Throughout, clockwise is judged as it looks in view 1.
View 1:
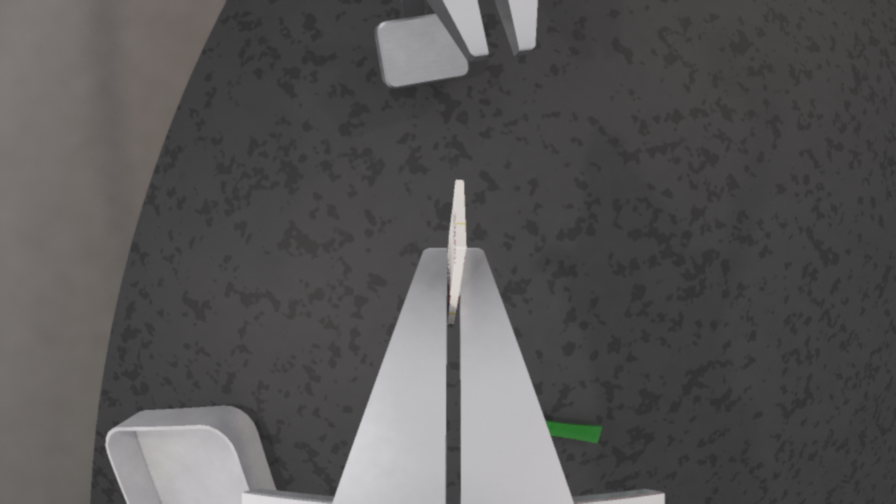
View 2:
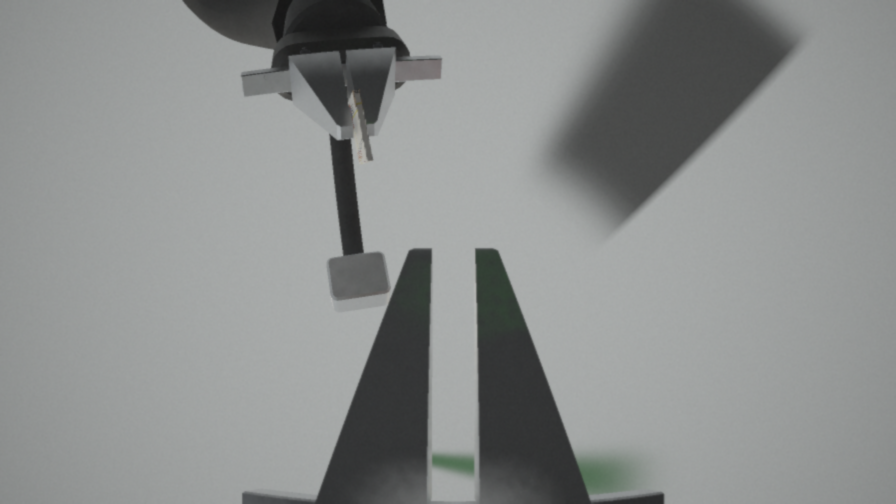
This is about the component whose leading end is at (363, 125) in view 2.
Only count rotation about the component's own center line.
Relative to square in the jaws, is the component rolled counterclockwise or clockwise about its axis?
clockwise
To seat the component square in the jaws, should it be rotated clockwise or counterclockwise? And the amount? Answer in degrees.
counterclockwise, 6°
